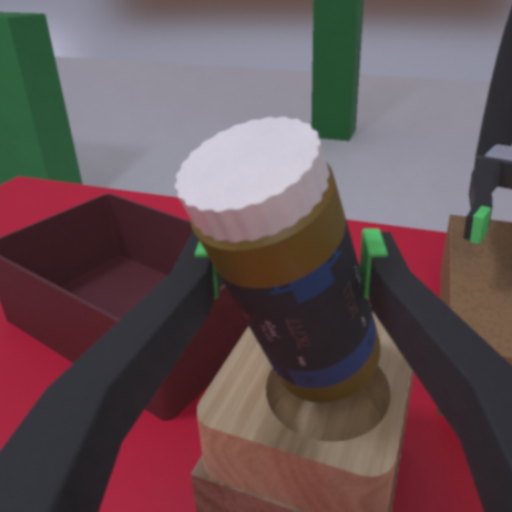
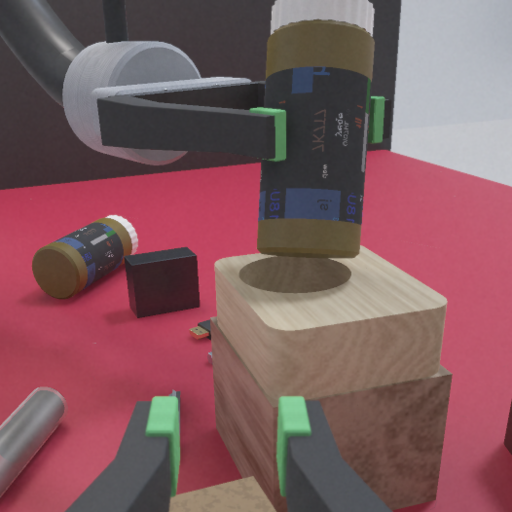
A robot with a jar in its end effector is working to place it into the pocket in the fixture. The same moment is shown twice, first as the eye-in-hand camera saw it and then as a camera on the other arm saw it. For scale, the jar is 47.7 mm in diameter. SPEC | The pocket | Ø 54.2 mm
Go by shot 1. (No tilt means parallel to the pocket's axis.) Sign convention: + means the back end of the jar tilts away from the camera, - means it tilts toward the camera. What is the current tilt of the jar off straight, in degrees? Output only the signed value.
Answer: -15.6
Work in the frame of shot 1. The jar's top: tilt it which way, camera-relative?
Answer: Away from the camera.
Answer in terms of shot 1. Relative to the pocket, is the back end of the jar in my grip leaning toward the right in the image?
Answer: No
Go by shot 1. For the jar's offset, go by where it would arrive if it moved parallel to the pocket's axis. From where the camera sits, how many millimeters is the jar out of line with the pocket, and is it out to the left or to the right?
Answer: 1 mm, to the left
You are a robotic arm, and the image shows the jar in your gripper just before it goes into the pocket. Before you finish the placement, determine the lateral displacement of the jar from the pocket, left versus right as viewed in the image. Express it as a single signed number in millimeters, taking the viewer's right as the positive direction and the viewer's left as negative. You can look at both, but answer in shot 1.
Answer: -1 mm
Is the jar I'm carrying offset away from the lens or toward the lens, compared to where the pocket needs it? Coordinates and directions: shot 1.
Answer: It's offset away from the lens.
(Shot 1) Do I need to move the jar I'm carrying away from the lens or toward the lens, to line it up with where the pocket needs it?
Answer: I need to move it toward the lens.
